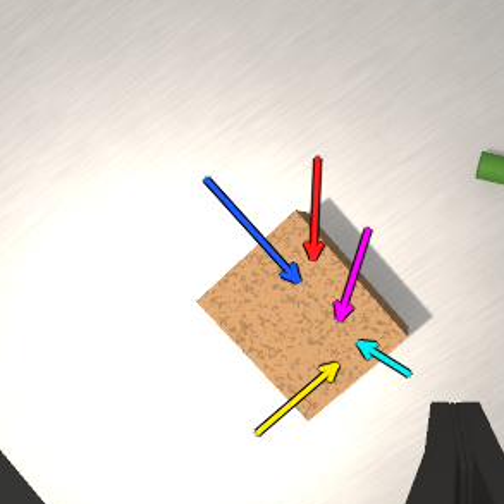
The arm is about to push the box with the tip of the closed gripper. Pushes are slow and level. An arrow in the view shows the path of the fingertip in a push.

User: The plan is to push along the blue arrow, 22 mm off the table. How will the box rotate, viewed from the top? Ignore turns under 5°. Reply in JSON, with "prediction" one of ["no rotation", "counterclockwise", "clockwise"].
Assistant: {"prediction": "clockwise"}
